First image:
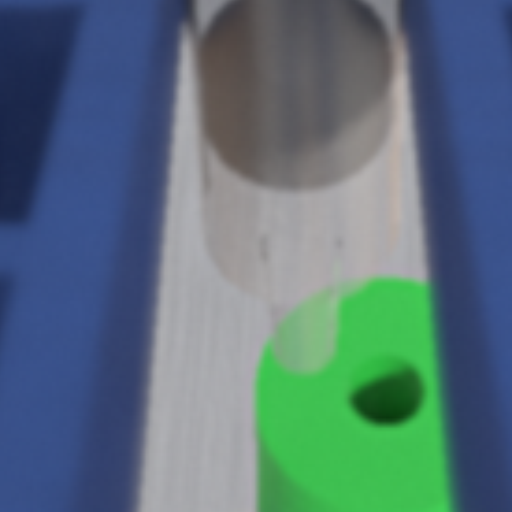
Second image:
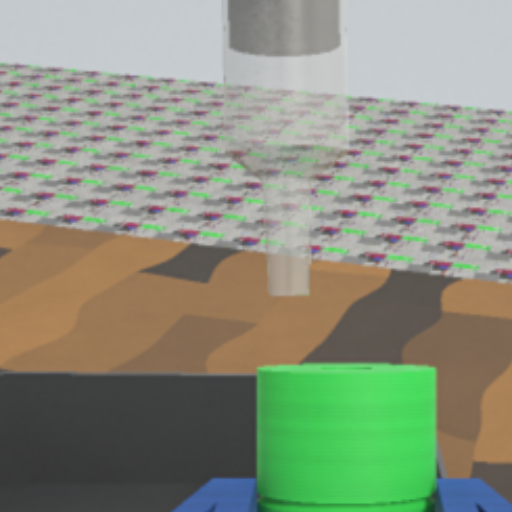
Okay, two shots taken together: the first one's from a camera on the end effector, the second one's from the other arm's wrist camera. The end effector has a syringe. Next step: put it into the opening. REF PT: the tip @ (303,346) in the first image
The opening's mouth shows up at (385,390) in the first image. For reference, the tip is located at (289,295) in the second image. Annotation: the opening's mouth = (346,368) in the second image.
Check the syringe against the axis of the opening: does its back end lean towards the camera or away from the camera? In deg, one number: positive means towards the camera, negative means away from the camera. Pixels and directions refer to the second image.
0

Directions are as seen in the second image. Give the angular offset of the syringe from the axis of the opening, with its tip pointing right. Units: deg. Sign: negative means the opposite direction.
1

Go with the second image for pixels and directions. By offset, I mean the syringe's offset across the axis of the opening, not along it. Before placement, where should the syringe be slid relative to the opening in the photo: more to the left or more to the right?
It should be slid more to the right.

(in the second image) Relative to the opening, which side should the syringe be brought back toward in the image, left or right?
Right
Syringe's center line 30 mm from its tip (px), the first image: (296,77)
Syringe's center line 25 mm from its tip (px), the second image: (284,59)
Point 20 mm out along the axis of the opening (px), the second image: (346,181)
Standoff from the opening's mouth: 7.8 mm
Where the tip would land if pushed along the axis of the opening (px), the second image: (289,368)
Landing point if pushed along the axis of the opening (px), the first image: (303,405)
